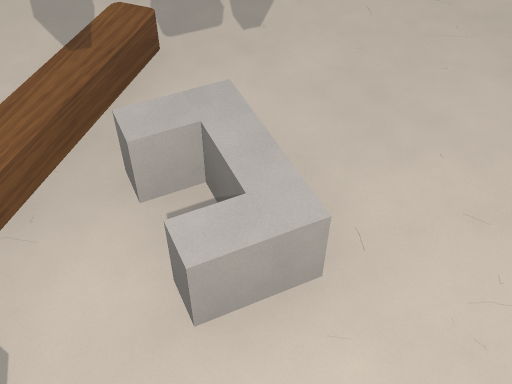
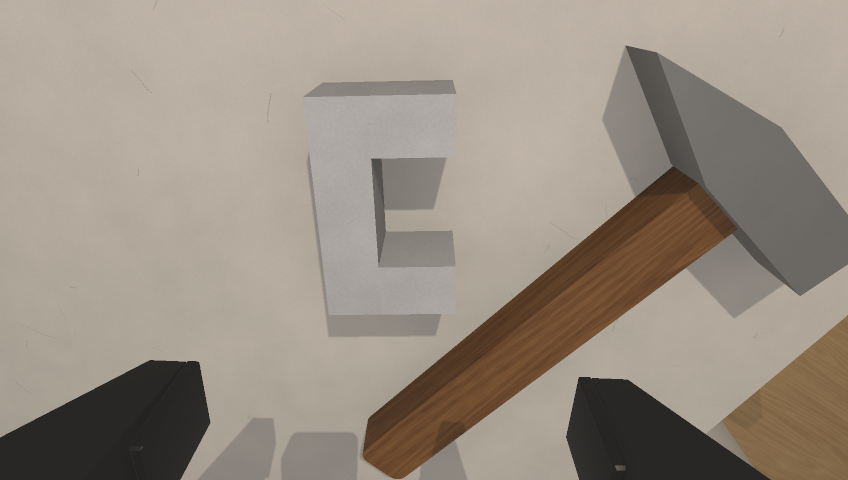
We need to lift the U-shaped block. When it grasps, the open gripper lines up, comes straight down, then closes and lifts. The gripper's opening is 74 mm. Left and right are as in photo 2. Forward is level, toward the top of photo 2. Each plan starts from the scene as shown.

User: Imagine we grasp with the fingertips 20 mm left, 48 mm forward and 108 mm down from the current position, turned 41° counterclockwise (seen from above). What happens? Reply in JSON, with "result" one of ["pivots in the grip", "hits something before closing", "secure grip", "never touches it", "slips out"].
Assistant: {"result": "slips out"}

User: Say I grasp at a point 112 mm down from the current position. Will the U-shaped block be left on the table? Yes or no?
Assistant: No

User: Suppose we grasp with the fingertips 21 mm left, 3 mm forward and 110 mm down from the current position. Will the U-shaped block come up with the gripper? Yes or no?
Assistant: Yes

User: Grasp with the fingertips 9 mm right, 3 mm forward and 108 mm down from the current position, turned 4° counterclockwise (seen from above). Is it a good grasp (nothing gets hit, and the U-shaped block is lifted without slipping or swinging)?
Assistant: No.

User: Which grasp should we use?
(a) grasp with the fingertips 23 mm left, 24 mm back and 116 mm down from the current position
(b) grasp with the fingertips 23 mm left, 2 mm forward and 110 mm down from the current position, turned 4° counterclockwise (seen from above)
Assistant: (b)
